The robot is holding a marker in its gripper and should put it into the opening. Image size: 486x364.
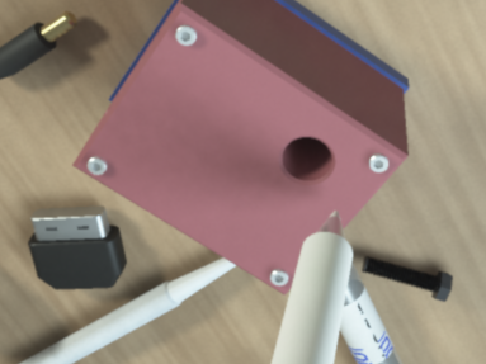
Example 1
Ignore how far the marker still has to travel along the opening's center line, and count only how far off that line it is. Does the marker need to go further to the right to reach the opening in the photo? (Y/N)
N

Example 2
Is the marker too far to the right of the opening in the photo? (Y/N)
Y

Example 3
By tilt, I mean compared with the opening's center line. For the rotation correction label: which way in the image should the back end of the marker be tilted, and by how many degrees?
Right, 5°

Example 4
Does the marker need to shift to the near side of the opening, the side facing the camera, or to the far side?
near

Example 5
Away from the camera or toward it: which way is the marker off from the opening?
away

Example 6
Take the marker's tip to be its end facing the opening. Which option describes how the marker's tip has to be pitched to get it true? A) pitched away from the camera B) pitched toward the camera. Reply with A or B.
A

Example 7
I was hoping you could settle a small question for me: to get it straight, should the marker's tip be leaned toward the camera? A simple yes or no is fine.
No

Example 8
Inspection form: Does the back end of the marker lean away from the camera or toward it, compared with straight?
The back end leans 3° away from the camera.
